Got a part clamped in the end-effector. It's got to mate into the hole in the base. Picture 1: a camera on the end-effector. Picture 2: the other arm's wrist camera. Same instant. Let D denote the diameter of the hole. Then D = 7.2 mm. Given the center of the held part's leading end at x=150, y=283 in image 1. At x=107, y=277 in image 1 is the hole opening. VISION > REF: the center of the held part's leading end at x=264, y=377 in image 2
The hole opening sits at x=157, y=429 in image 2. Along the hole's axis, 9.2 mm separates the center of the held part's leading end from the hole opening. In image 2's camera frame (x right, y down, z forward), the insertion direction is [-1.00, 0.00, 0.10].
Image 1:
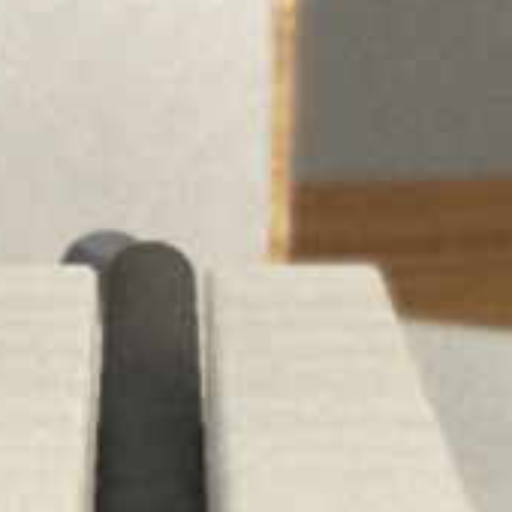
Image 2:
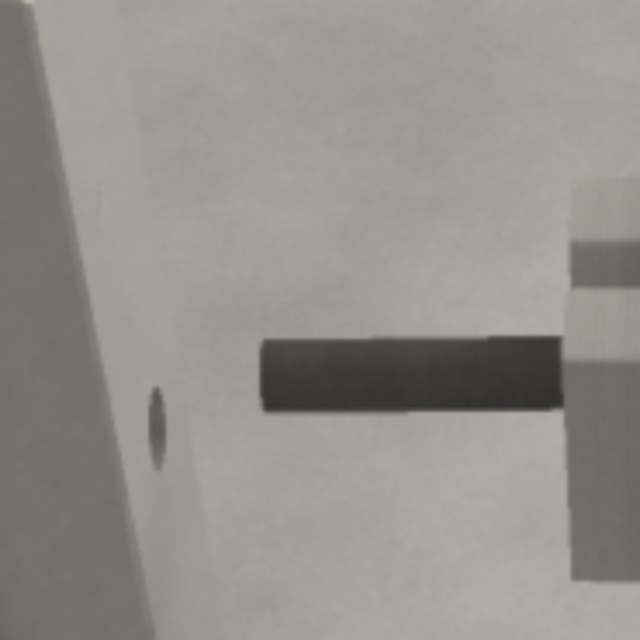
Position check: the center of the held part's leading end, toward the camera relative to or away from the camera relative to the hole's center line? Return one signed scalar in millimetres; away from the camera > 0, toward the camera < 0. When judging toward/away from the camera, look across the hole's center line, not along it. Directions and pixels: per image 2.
1

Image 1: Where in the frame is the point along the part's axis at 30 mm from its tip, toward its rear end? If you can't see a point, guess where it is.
x=150, y=481

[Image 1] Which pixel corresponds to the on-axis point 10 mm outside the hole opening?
x=105, y=329

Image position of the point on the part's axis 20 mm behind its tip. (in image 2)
x=501, y=373

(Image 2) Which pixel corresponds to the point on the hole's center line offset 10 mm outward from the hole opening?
x=274, y=427

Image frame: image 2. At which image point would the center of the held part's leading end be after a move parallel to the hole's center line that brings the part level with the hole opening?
x=157, y=378

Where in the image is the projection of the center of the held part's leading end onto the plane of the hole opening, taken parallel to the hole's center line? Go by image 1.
x=150, y=237
